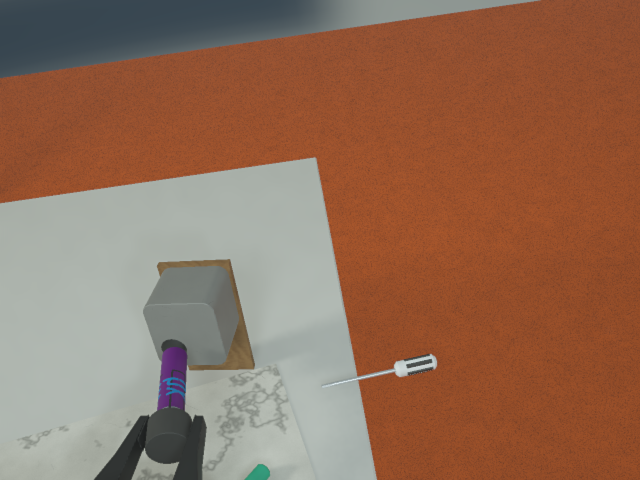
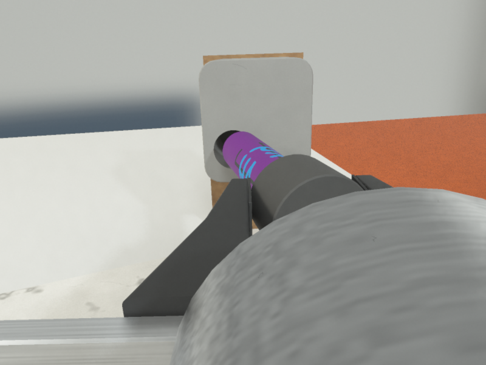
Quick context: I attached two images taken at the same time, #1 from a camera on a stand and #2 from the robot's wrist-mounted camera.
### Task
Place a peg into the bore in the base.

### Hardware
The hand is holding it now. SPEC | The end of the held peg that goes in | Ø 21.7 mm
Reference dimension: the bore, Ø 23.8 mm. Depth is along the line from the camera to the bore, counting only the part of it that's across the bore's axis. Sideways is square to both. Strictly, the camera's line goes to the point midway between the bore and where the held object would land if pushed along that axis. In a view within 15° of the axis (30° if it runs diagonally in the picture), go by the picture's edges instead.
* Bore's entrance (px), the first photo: [174, 349]
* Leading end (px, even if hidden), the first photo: [174, 355]
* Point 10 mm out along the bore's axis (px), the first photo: [170, 356]
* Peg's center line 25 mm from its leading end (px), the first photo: [173, 374]
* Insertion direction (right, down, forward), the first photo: [0.10, -0.54, 0.83]
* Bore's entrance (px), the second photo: [233, 149]
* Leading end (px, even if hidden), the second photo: [240, 149]
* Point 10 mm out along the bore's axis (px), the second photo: [233, 154]
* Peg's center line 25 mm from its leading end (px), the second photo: [252, 161]
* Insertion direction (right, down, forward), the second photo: [0.00, -0.33, 0.95]
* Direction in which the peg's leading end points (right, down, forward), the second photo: [-0.25, -0.31, 0.92]
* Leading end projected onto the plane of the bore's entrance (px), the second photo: [240, 145]
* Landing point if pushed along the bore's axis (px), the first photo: [178, 347]

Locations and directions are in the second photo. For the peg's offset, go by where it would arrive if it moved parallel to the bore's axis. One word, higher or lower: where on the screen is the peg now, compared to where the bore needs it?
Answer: higher

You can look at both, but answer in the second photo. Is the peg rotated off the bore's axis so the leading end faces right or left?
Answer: Left

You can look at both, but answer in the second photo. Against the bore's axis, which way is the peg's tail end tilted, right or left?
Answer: Right

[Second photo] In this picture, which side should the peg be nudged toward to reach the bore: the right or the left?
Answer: It should be nudged toward the left.

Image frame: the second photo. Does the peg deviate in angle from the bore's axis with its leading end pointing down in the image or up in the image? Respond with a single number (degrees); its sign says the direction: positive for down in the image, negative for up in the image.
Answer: 0

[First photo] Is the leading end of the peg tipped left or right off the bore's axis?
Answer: Left

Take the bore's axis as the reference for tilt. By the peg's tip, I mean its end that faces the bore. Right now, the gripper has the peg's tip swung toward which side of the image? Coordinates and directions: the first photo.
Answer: Left
